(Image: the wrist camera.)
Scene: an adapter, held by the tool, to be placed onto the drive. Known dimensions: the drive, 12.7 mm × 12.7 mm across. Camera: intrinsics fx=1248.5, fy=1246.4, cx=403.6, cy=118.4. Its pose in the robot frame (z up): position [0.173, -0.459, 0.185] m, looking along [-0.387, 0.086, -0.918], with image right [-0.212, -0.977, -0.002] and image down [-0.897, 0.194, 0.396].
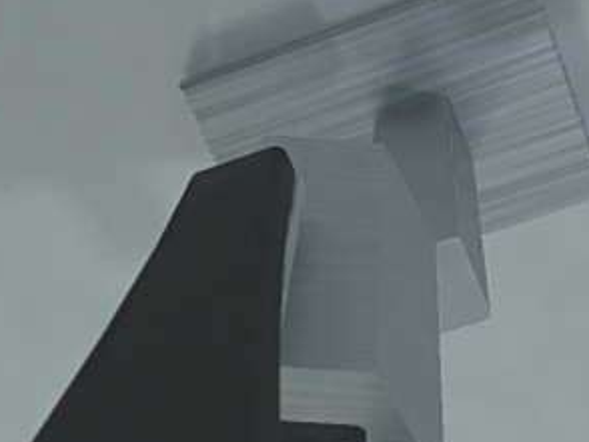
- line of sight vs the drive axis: 31.3°
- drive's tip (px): (428, 292)
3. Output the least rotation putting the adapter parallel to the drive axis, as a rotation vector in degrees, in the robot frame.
[0, 0, 0]
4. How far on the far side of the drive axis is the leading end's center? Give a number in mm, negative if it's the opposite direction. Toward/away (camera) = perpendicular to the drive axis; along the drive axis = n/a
-10.3
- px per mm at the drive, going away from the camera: 6.9
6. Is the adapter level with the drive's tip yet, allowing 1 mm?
no
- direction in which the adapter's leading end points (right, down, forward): [0.00, -0.40, 0.92]
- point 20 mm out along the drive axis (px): (431, 386)
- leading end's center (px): (320, 228)
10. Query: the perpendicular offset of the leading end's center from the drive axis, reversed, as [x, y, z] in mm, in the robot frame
[-13.5, -10.4, 0.0]
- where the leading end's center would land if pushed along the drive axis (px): (322, 214)
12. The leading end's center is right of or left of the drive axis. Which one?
left
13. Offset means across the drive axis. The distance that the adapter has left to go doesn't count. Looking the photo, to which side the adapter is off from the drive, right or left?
Left
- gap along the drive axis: 3.5 mm
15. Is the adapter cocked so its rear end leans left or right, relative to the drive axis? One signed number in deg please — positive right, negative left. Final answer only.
0.0
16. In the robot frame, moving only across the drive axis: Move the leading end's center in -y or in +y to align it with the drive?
-y
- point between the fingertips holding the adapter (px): (309, 307)
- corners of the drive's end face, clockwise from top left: (362, 266), (459, 234), (492, 317), (398, 347)
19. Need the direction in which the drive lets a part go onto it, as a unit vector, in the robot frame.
[0.00, 0.00, -1.00]
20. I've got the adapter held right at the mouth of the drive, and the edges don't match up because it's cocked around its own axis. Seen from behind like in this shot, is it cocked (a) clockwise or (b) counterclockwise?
a
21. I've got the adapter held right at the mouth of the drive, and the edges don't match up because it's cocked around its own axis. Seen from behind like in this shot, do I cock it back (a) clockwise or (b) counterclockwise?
b
